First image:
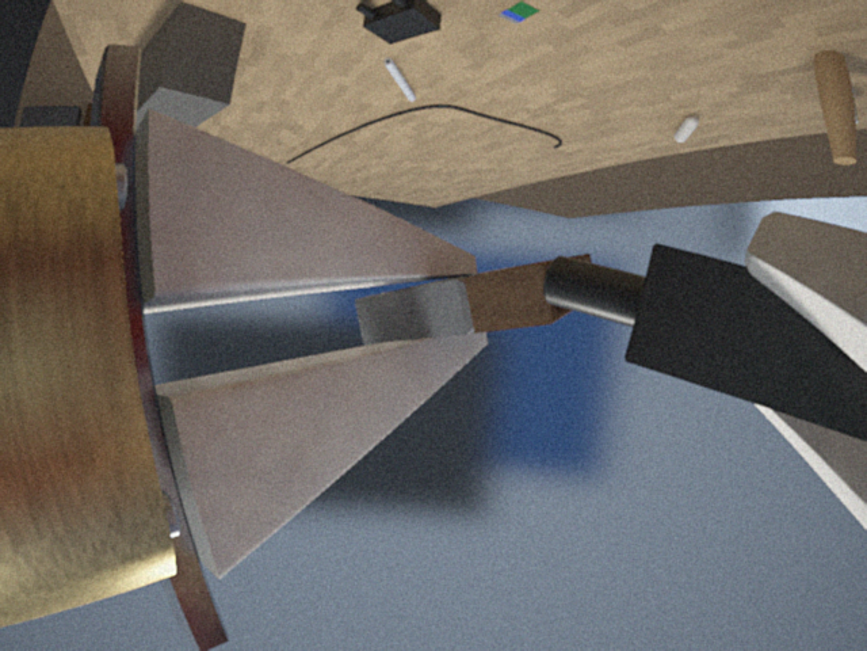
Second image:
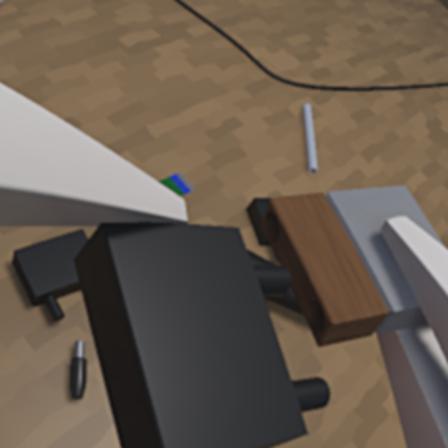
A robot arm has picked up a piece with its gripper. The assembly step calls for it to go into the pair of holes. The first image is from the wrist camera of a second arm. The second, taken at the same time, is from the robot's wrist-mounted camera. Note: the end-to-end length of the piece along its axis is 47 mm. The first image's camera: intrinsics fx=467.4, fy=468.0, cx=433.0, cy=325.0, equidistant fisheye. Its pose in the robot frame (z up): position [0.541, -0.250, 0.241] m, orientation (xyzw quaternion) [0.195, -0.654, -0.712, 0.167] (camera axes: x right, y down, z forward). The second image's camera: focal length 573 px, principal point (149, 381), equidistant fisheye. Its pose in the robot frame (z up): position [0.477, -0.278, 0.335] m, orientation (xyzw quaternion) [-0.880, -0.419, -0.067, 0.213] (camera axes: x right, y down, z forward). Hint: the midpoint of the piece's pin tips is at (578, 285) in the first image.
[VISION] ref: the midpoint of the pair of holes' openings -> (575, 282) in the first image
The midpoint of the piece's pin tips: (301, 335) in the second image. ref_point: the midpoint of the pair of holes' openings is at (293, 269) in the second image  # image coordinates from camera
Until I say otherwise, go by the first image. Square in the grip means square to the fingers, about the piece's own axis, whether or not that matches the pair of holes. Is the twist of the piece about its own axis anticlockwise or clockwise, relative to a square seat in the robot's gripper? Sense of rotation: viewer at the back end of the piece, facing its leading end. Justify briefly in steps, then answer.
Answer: Across its leading end, its midline runs from (573, 304) to (582, 266)
Square in the fingers, that would run from (571, 303) to (584, 267)
So it's rolled about 18° anticlockwise
Final answer: anticlockwise
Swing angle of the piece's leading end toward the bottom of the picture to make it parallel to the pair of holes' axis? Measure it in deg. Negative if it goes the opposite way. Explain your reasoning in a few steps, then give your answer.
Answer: Leading end at (578, 285)
30 mm back along its center line: (751, 335)
If it were straight, that would be at (755, 259)
The difference has a component of 73.5 px toward the bottom of the picture
At about 6.58 px/mm, that's 73.5 / 6.58 = 11.2 mm
Its back end leans asin(11.2 / 30) = 22° that way, so its leading end points toward the top of the picture
Final answer: 22
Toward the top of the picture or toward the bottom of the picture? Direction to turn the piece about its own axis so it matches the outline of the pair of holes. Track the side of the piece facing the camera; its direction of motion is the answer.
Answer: down
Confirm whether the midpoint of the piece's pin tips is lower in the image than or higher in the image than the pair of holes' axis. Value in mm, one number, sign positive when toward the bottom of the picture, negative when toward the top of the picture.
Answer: 0.7
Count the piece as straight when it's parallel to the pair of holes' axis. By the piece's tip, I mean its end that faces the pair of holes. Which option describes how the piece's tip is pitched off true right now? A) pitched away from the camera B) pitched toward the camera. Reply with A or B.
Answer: A
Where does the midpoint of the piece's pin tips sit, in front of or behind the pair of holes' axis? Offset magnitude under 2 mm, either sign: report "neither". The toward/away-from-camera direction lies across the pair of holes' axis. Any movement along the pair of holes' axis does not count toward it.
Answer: in front
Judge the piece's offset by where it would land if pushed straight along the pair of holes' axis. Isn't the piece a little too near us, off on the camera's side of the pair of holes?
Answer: Yes
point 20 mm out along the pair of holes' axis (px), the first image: (670, 267)
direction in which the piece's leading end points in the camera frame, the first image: [-0.80, -0.27, 0.54]
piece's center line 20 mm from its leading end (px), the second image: (232, 340)
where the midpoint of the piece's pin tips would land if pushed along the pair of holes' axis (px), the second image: (320, 330)
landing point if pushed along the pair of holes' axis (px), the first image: (550, 289)
